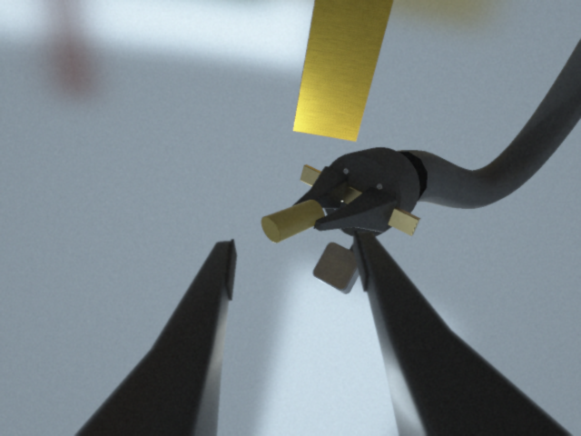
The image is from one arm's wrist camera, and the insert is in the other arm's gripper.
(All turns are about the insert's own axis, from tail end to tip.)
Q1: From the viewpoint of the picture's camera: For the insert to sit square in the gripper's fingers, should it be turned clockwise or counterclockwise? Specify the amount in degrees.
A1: 30° counterclockwise
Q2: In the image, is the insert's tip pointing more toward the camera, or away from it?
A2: toward
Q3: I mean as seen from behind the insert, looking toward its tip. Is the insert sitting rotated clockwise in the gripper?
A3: no
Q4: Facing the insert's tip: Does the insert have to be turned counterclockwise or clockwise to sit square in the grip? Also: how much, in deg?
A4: 30° counterclockwise
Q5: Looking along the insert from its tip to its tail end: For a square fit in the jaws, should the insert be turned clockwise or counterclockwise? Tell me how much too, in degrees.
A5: 30° counterclockwise
